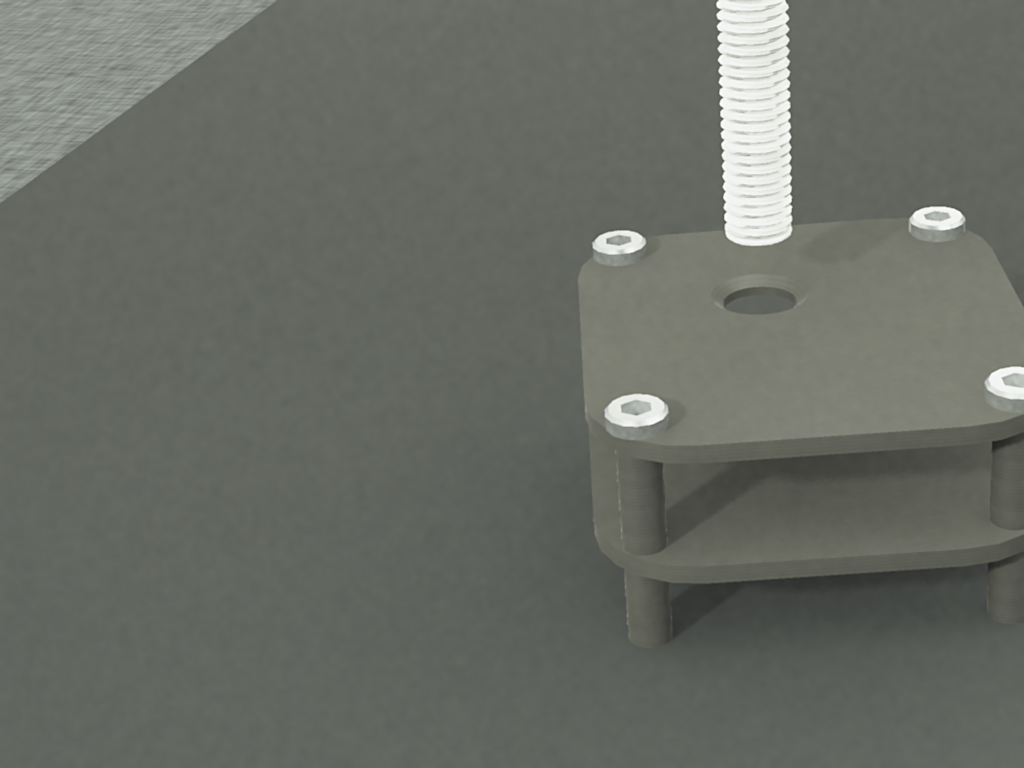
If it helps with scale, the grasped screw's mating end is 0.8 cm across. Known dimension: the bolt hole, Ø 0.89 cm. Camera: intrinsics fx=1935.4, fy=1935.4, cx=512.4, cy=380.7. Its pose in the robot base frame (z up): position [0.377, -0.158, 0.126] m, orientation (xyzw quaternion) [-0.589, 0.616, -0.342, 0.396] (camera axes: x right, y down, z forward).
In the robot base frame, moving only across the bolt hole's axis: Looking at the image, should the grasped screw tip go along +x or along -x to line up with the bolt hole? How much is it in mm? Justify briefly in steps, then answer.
Move right ≈ -0.1 mm, along [-0.09, -1.00, 0.00]
Move to the far side ≈ 0.2 mm, along [1.00, -0.09, 0.00]
x: -0.1 × -0.09 + 0.2 × 1.0 = 0.2 mm
So: +x, 0.2 mm

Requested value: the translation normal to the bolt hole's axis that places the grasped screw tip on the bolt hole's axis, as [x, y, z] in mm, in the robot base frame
[0.2, 0.1, 0.0]

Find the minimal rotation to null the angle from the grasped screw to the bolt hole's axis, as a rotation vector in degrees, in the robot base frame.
[0, 0, 0]

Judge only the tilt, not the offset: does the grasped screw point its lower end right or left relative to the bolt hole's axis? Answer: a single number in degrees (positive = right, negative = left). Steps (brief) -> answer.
Lower end at (758, 233)
20 mm back along its center line: (754, 71)
If it were straight, that would be at (753, 71)
The difference has a component of 0.5 px right
At about 8.85 px/mm, that's 0.5 / 8.85 = 0.1 mm
Its top leans asin(0.1 / 20) = 0° that way
So: 0
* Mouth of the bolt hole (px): (759, 293)
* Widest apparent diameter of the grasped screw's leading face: 65 px
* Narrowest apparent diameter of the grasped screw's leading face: 25 px
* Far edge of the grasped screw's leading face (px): (758, 221)
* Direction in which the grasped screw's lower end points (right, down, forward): [0.08, 0.89, 0.46]
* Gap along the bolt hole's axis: 7.9 mm
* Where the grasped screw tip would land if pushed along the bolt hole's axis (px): (760, 294)
